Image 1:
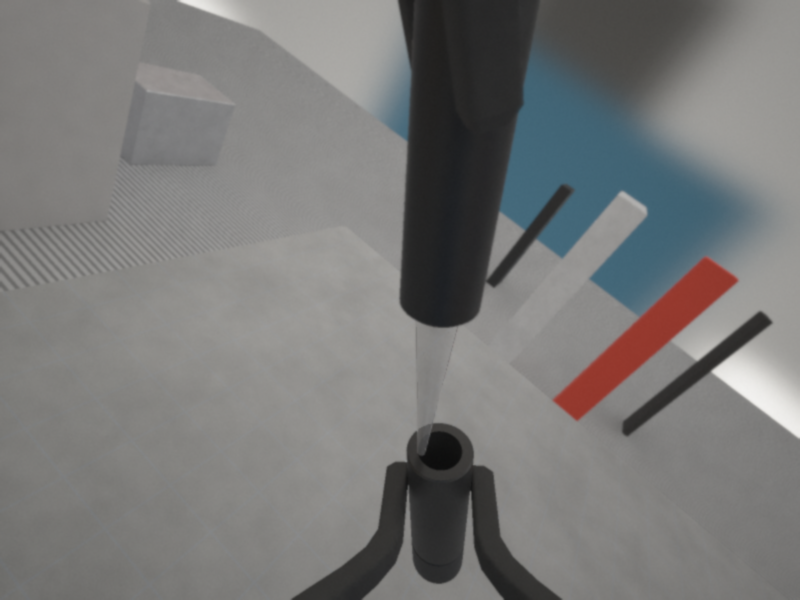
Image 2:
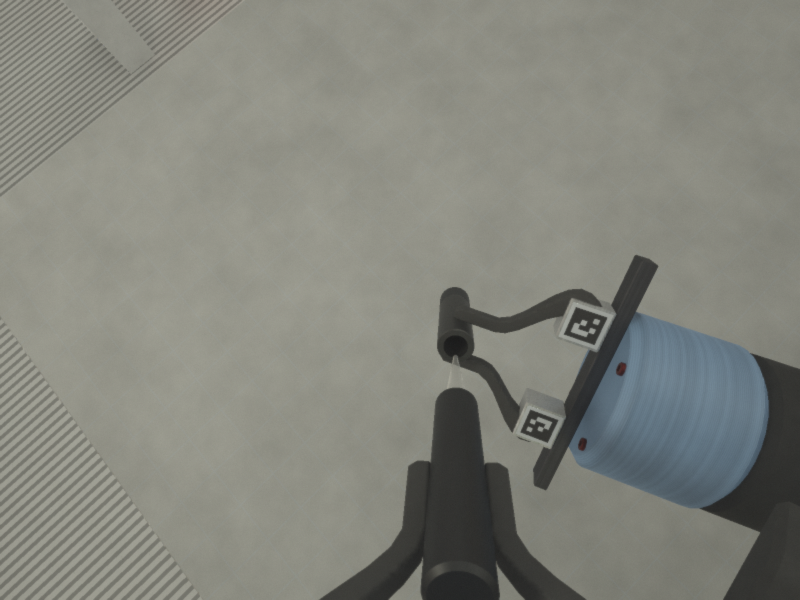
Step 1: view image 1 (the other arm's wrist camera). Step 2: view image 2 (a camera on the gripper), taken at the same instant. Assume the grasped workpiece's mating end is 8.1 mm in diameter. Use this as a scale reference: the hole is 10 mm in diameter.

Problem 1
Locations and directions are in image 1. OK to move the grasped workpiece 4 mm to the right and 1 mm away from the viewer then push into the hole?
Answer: No. Tilt the grasped workpiece's rear end 5° to the left, pivoting on its tip. Then make that move, and slide it straight in.
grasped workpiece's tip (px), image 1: (421, 452)
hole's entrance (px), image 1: (439, 450)
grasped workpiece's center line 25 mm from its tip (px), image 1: (430, 373)
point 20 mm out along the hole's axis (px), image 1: (441, 391)
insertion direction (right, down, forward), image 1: [0.04, 0.78, 0.62]
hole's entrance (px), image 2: (455, 346)
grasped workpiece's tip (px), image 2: (455, 356)
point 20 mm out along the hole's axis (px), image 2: (456, 370)
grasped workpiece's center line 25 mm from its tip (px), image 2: (455, 383)
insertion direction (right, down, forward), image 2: [0.11, -0.33, 0.94]
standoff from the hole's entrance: 1 mm
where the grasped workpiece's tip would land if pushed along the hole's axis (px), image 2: (455, 356)
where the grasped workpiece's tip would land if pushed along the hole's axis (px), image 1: (421, 454)
